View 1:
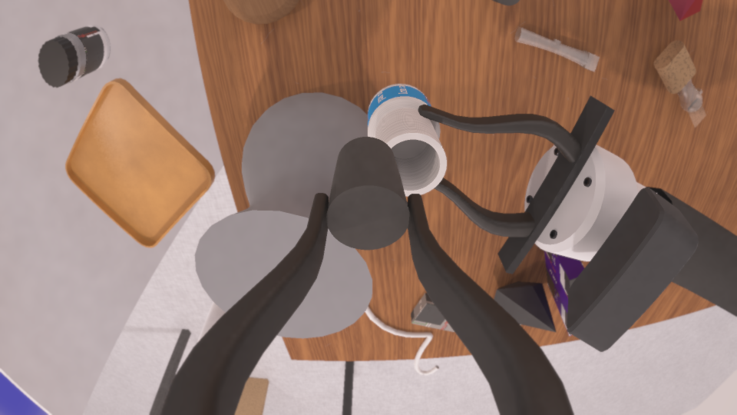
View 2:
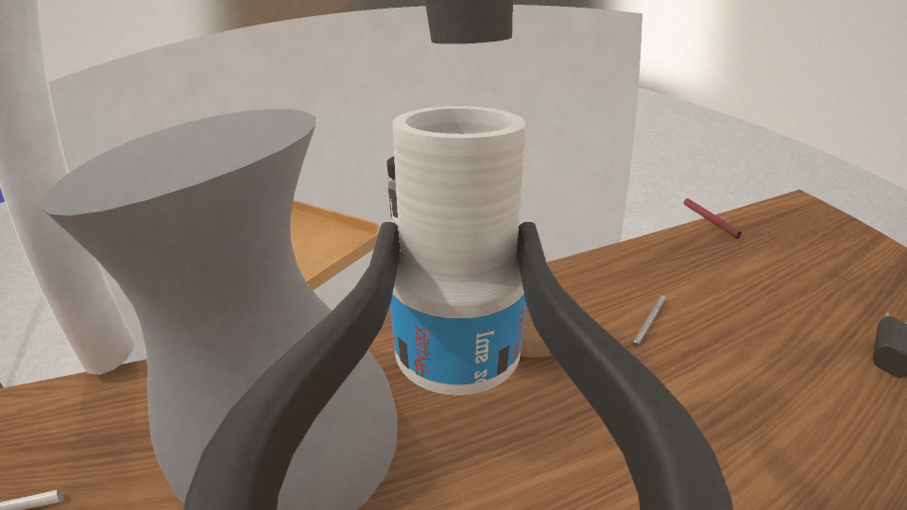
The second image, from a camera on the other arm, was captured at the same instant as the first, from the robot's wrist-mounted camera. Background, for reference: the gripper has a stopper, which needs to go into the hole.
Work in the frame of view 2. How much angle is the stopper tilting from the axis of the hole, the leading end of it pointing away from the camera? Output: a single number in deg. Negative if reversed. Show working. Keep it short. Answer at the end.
If it were straight, the stopper would be seen about 87° from end-on
It's seen about 83° from end-on
Its back end leans 87 - 83 = 4° closer to the camera, so its leading end points farther from the camera
Answer: 4
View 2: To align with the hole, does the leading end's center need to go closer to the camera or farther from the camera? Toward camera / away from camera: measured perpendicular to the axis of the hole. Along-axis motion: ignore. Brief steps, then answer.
View 2: leading end at (471, 38), hole at (459, 119)
View 1: leading end at (366, 162), hole at (411, 165)
Let g be the gap along the axis, d the offset away from view 2's camera, and s the offset to the right in view 2
s ≈ 2.6 mm
In view 2 it looks 20.1 mm out along the axis: 0.97 g + 0.24 d = 20.1
In view 1 it looks -14.7 mm across the axis (right is positive): -0.82 d + 0.57 s = -14.7
Solving: g = 15.8 mm, d = 19.7 mm
Answer: closer
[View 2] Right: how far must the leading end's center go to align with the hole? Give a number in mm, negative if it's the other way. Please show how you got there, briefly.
Leading end at (471, 38), hole at (459, 119)
Gap along the axis ≈ 15.9 mm
Pushed straight in, it lands at (470, 101)
Its miss has a component of 11.5 px right
Scale that way ≈ 4.37 px/mm
Offset = 11.5 / 4.37 = 2.6 mm
Answer: -2.6
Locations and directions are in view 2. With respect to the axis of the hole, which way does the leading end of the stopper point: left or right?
right
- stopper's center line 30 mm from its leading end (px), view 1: (368, 219)
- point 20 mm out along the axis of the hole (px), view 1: (417, 192)
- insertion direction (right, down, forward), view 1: [-0.01, -0.53, 0.85]
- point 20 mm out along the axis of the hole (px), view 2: (459, 24)
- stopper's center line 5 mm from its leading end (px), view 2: (470, 18)
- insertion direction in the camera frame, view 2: [0.00, 0.87, 0.50]
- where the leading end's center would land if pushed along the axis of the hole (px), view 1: (366, 144)
